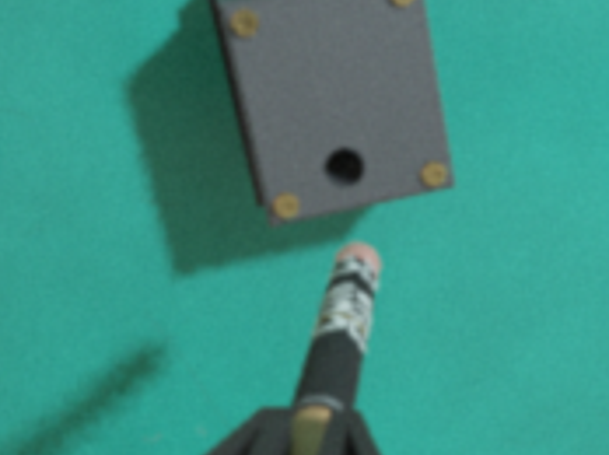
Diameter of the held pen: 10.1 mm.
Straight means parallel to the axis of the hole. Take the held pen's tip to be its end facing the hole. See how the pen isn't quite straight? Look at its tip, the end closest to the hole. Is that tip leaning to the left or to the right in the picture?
Right

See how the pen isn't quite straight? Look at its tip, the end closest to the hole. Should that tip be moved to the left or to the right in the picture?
Left

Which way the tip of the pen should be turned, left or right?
It should be turned to the left.

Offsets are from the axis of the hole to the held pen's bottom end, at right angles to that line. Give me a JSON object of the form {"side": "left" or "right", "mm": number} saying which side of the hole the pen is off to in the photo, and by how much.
{"side": "left", "mm": 2.3}

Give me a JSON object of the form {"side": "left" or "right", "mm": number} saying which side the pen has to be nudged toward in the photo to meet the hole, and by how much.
{"side": "right", "mm": 2.3}

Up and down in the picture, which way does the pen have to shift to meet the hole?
Up

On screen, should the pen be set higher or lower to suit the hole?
higher
